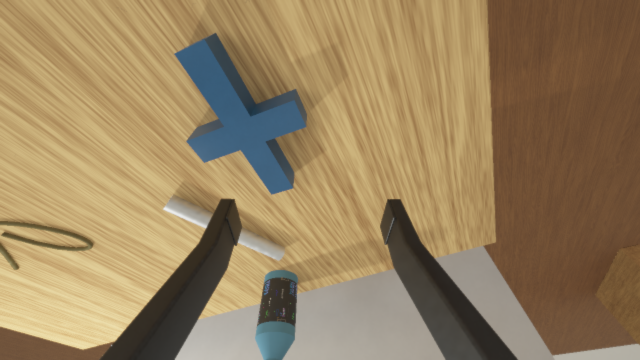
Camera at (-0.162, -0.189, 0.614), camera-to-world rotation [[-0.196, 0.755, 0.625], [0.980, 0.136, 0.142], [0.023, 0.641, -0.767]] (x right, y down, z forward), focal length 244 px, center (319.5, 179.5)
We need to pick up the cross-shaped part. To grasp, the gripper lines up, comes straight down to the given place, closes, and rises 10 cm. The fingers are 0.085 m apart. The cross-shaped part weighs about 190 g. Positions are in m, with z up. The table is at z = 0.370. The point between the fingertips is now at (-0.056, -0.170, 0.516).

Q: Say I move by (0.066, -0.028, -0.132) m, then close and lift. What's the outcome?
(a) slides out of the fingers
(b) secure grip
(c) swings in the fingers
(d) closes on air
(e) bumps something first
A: b

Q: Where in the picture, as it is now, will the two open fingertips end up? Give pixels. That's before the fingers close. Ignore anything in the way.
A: (240, 163) and (314, 164)

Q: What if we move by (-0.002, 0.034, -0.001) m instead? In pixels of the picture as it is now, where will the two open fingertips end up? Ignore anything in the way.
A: (297, 216) and (436, 216)

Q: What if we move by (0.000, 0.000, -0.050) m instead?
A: (254, 162) and (368, 163)

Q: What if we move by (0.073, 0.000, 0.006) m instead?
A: (238, 284) and (350, 282)

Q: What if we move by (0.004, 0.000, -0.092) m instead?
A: (263, 138) and (359, 139)
